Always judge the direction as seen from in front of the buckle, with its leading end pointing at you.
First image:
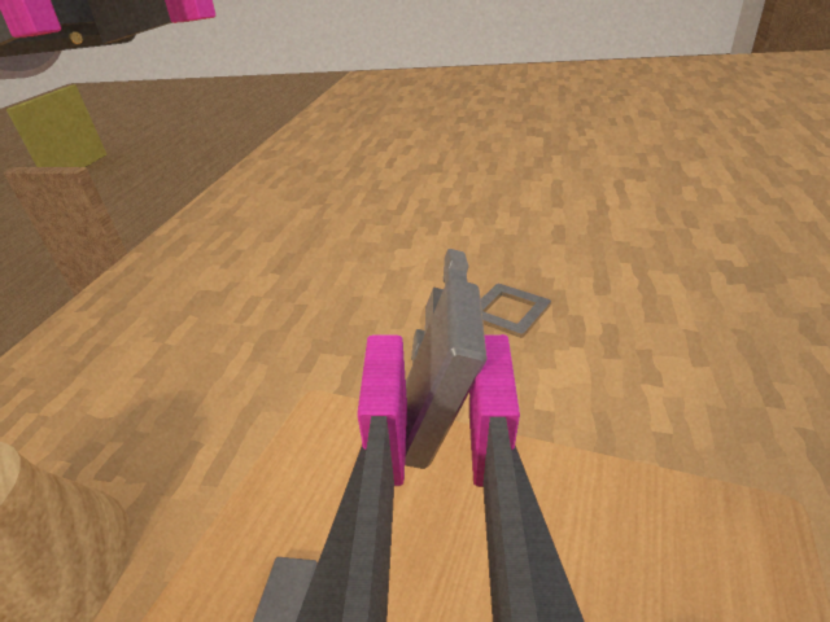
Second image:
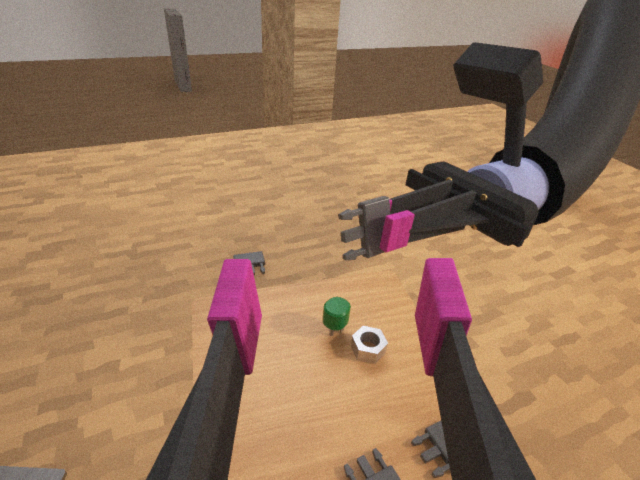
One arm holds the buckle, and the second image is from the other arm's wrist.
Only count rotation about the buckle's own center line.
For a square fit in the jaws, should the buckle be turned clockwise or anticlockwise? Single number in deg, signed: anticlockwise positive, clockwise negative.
-18

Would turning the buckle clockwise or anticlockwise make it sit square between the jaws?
Clockwise
